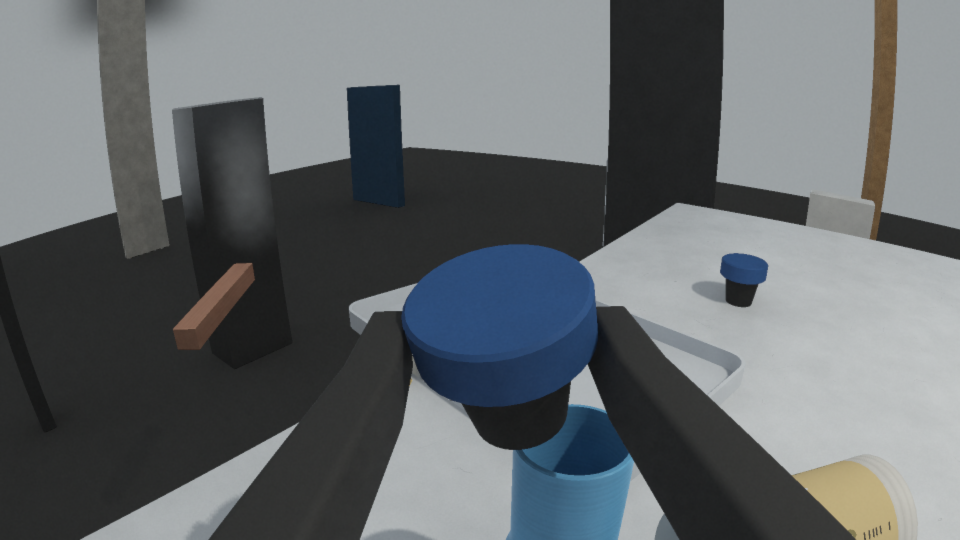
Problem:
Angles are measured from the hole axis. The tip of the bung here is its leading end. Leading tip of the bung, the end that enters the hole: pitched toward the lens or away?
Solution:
Away
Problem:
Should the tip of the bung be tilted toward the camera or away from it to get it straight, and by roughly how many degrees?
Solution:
Toward the camera, 12.8°
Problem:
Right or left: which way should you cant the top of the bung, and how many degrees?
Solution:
Right, 8.1 degrees
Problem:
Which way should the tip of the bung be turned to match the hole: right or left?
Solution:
Left
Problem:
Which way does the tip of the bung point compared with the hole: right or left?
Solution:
Right
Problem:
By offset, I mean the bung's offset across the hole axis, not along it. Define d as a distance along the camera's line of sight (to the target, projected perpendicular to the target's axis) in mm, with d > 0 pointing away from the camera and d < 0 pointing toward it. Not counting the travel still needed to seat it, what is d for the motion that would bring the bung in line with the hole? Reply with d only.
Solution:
3.3
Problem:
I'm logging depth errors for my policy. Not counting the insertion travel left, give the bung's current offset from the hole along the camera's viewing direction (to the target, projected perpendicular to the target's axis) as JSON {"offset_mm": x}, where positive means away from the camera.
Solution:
{"offset_mm": -3.3}
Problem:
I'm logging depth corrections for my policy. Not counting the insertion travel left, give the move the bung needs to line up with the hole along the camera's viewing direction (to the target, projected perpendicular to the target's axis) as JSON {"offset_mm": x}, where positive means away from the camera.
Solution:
{"offset_mm": 3.3}
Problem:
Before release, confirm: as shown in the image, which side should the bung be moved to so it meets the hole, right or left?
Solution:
Right
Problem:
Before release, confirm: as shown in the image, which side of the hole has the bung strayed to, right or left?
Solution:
Left
